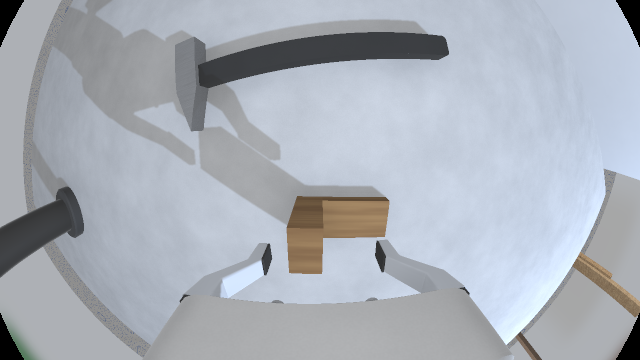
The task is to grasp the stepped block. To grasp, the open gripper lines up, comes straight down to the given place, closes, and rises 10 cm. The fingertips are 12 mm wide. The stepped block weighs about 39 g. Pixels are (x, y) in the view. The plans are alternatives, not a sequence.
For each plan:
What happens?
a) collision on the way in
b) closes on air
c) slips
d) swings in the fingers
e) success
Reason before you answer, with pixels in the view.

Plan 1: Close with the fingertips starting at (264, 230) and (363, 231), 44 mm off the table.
Way in: clear.
The fingers overlap it by 17 mm from their tips.
Width at the pads: 21 mm
Once gripped, the pads press on it head-on.
Weight: about 39 g
Center of mass: (323, 226), 13 mm horizontally from the middle of where it's gripped
The pads can hold that.
Answer: e

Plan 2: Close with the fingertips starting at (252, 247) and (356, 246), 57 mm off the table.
Way in: clear.
The fingers overlap it by 5 mm from their tips.
Width at the pads: 21 mm
Once gripped, the pads press on it head-on.
Weight: about 39 g
Center of mass: (323, 226), 12 mm horizontally from the middle of where it's gripped
The pads can hold that.
Answer: e
